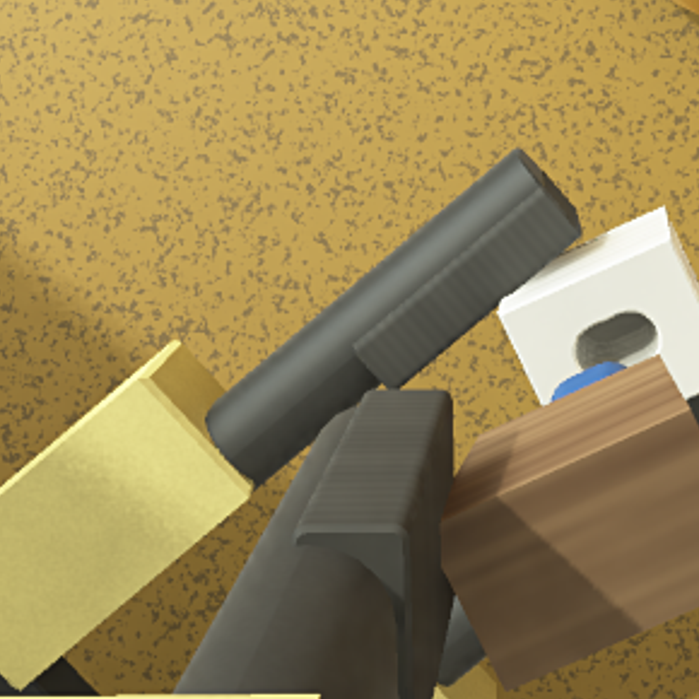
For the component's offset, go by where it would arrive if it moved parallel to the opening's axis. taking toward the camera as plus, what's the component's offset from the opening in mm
-1.5 mm
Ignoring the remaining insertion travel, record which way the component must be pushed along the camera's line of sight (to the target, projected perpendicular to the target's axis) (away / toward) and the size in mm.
Toward, 1.5 mm
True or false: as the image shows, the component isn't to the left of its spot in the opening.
False
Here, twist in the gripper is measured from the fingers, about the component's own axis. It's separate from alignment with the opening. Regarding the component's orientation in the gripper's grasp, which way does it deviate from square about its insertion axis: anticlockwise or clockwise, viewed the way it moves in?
Anticlockwise
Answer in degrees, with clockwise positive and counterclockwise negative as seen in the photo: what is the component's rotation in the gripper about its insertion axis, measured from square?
-24.7°
